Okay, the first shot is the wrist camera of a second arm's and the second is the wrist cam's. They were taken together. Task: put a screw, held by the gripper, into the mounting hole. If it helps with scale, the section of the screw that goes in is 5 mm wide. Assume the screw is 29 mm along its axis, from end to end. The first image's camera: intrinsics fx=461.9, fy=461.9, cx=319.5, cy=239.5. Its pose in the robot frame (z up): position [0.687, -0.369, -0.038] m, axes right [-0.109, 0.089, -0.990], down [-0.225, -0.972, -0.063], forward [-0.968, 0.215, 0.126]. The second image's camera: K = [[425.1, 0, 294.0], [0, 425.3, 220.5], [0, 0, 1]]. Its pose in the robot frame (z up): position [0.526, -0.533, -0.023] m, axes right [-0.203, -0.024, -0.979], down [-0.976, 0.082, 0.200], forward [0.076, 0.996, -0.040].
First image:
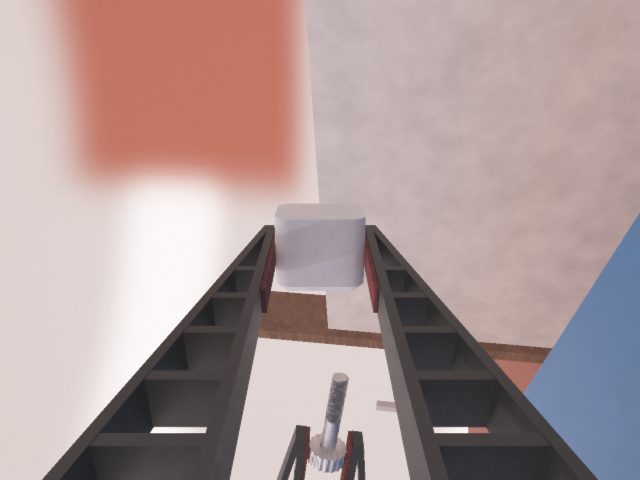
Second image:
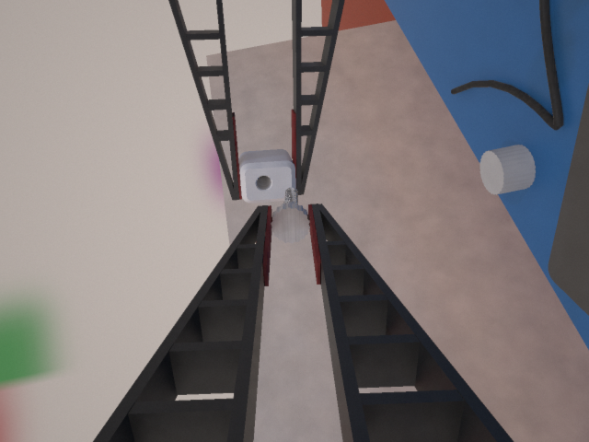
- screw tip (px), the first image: (340, 376)
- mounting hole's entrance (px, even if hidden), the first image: (312, 281)
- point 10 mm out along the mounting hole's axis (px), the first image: (312, 313)
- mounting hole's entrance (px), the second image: (264, 183)
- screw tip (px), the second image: (291, 193)
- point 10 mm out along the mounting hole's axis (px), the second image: (266, 191)
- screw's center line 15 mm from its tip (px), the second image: (291, 208)
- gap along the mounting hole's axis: 0.0277 m
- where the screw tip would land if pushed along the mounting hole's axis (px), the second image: (282, 170)
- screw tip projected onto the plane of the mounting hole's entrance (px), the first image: (342, 288)
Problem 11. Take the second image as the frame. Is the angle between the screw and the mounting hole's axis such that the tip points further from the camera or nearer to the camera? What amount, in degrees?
further, 3°
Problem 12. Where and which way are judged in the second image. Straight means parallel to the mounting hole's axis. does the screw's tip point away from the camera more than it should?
yes
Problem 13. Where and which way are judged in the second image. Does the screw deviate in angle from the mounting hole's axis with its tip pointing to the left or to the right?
right
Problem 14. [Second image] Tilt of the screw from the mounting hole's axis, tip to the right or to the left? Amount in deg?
right, 8°
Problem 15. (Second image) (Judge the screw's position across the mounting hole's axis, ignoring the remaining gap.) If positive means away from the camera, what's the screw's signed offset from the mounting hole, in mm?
-3.2 mm
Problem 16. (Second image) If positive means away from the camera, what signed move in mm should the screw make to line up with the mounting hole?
+3.2 mm
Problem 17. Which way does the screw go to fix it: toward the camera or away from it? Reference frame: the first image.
Away from the camera, 5.1 mm.
